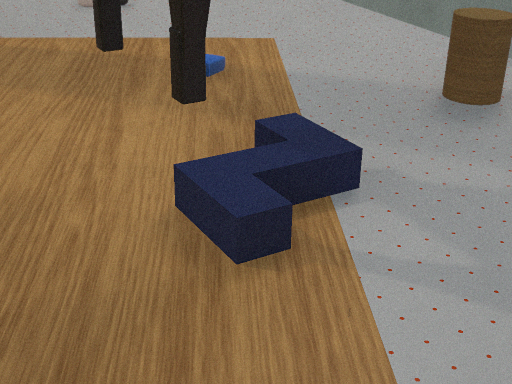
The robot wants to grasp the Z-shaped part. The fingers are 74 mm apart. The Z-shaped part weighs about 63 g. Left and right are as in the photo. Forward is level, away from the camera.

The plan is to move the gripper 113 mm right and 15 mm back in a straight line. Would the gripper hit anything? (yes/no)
no
